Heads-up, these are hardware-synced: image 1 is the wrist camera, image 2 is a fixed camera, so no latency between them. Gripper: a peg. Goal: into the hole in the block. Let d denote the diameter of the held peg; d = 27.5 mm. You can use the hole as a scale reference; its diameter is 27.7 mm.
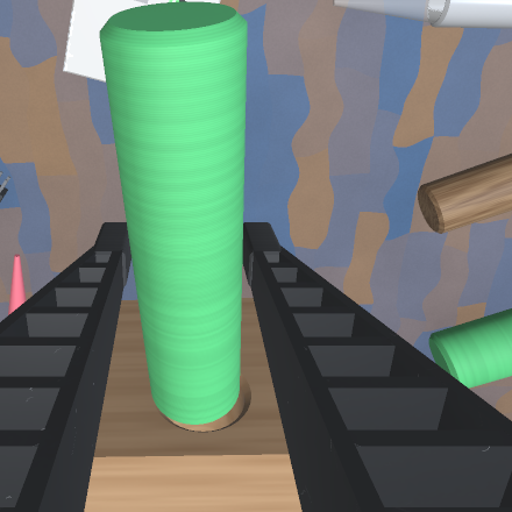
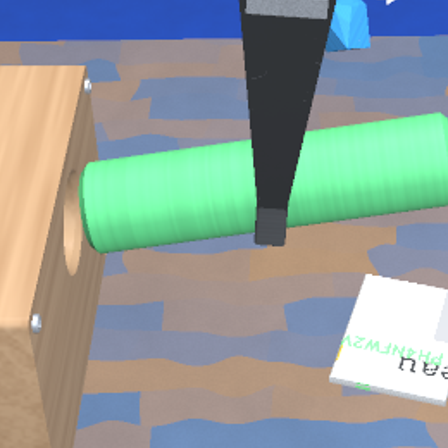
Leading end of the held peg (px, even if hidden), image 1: [195, 388]
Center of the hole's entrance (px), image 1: [201, 392]
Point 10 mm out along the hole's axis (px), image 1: [201, 368]
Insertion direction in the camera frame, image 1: [0.02, 0.89, 0.46]
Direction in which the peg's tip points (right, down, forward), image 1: [0.06, 0.81, 0.58]
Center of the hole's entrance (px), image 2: [73, 222]
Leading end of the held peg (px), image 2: [89, 208]
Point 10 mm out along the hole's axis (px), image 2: [106, 222]
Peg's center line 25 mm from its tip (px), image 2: [171, 197]
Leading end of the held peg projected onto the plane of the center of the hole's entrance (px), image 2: [72, 208]
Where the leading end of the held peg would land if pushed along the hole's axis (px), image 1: [195, 400]
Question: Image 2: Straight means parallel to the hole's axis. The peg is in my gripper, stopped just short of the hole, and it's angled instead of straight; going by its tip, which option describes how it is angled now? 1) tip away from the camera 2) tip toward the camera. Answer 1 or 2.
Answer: 1
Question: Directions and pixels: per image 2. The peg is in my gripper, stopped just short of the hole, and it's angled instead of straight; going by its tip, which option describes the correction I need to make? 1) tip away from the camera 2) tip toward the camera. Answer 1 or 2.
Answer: 2
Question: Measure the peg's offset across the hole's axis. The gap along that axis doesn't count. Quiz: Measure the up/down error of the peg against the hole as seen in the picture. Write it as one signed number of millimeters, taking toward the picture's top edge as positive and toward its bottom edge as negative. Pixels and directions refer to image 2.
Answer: +4.0 mm
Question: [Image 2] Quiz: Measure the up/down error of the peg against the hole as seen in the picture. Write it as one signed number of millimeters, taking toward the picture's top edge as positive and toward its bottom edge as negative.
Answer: +4.0 mm
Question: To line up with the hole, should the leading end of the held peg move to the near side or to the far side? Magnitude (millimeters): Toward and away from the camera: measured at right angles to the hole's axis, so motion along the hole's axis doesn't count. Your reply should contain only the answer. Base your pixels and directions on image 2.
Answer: 0.7 mm to the far side
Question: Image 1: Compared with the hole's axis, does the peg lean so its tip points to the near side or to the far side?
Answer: Far side
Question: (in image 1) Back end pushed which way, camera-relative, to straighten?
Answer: Away from the camera.
